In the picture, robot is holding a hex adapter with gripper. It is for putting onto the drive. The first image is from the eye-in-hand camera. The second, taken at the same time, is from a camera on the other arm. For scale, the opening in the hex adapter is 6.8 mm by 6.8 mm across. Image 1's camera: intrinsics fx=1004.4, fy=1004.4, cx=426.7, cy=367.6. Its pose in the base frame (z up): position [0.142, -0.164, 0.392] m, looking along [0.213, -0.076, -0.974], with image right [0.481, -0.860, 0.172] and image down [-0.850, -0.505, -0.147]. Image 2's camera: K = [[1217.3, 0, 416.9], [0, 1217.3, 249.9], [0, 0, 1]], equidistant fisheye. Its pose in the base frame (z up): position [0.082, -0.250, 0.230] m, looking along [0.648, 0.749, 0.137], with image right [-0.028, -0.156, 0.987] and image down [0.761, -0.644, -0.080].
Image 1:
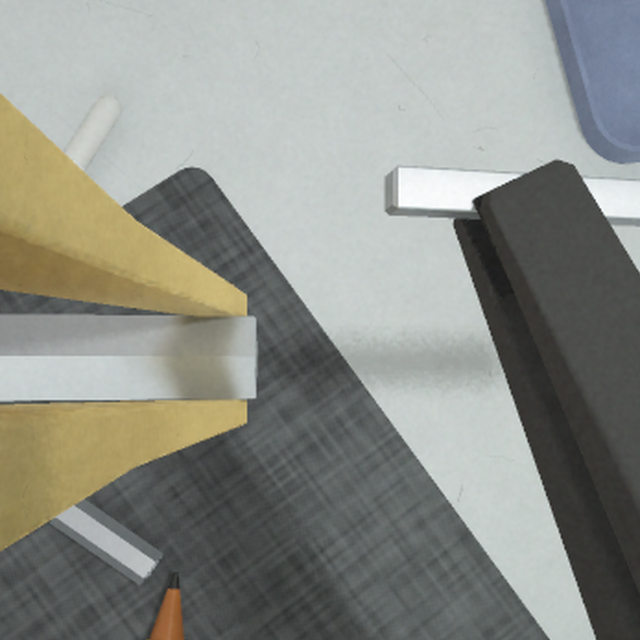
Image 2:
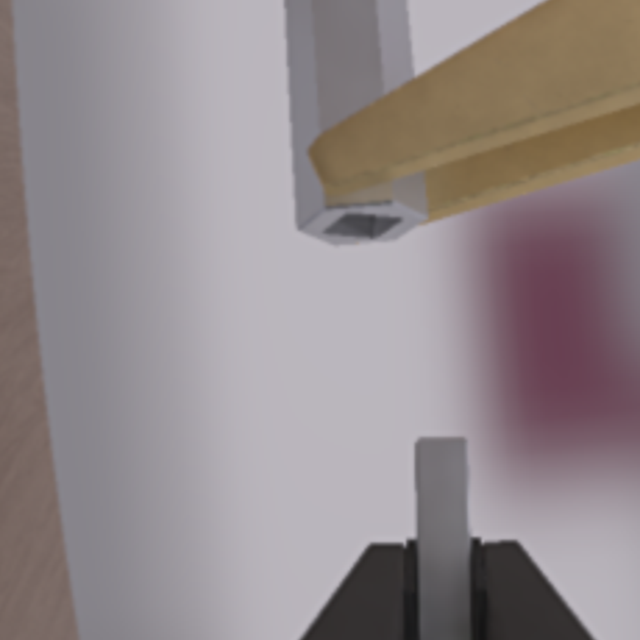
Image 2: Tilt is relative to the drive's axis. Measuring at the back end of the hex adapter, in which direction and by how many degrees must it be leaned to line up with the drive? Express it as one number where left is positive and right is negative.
-4°
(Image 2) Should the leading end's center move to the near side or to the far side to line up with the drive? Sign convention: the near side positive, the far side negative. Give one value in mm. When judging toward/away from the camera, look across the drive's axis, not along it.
-24.2
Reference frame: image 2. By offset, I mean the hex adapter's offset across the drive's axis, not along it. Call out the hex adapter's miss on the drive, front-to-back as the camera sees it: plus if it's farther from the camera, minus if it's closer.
-24.2 mm
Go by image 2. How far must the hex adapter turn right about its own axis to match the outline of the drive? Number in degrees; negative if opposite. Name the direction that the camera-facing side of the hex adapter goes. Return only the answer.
-31
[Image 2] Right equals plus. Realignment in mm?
8.5 mm
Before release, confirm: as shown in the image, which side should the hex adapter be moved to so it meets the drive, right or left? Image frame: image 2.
Right
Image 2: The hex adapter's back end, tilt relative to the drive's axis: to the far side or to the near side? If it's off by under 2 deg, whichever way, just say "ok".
ok
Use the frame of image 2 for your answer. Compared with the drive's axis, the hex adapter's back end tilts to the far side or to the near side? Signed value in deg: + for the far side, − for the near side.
0
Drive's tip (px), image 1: [388, 190]
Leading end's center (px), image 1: [255, 358]
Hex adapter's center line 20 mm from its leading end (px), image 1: [115, 358]
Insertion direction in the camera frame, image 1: [0.96, 0.00, 0.28]
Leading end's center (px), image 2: [362, 226]
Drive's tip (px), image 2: [441, 440]
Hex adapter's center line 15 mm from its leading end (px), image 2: [352, 95]
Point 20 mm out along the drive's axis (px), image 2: [438, 279]
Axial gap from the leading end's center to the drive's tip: 18.6 mm
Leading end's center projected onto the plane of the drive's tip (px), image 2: [362, 401]
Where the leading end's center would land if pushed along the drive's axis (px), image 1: [377, 358]
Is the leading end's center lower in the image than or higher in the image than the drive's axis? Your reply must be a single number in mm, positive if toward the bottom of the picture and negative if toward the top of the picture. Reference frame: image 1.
25.2
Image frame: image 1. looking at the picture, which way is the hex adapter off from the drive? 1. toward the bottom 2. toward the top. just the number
1
